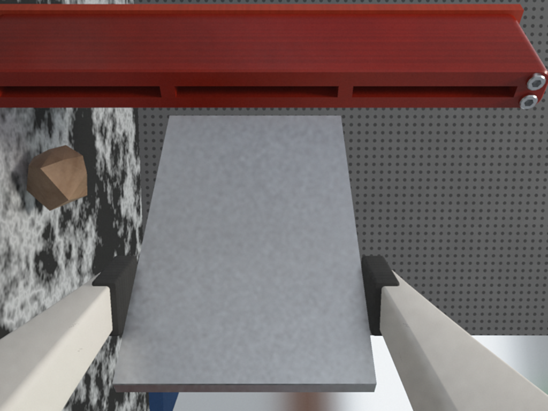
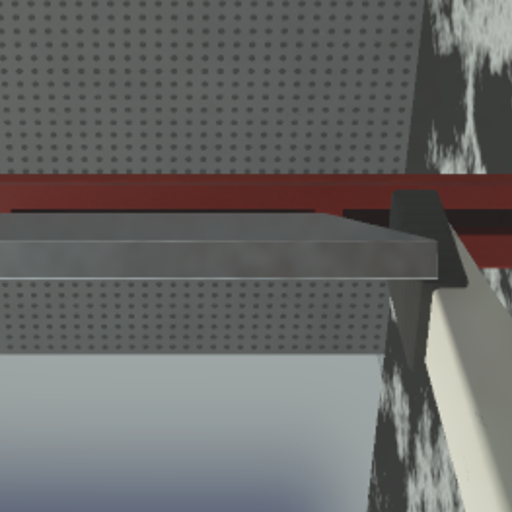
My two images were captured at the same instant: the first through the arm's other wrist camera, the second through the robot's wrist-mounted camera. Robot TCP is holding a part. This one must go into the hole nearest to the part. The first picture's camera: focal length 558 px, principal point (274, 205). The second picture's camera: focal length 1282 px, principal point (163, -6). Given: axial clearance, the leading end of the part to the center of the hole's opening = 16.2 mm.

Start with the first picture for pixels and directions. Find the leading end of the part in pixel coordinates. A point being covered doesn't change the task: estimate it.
(255, 120)
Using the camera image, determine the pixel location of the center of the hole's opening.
(256, 91)
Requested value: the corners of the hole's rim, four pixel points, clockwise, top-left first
(174, 86), (338, 86), (337, 97), (175, 97)
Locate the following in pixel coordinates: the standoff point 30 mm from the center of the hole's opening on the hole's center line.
(254, 145)
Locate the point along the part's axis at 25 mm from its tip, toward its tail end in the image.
(253, 169)
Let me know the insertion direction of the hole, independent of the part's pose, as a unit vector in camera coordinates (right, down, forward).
[0.00, -0.72, 0.69]
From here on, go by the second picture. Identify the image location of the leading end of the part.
(163, 224)
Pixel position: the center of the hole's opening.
(163, 222)
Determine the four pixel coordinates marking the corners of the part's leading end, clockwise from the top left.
(2, 212), (324, 212), (324, 235), (2, 235)
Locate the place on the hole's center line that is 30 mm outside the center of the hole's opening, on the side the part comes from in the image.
(163, 228)
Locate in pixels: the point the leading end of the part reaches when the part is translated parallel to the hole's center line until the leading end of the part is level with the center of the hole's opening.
(163, 220)
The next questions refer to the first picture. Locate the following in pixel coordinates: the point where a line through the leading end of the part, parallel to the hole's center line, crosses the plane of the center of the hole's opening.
(256, 92)
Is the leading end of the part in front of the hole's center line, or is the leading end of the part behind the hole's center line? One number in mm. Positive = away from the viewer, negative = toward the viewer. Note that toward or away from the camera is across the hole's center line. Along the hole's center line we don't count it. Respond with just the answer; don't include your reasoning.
0.2
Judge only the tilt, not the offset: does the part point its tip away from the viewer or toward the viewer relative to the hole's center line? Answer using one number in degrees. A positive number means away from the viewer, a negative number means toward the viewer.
0
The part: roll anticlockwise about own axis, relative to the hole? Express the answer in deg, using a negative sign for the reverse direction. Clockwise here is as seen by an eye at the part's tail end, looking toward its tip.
0
